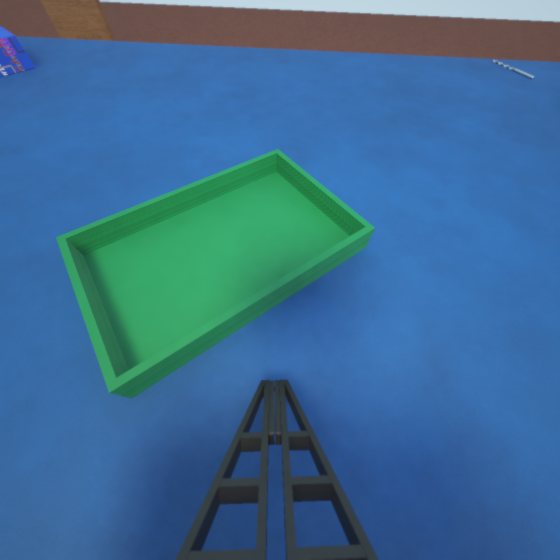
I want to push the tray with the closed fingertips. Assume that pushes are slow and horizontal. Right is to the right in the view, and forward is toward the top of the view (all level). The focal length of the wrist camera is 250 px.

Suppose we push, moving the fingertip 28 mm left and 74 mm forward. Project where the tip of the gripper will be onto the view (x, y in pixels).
(228, 253)

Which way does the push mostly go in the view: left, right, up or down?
up

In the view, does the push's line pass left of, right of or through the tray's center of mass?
Through it

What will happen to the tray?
It slides along with almost no turn.
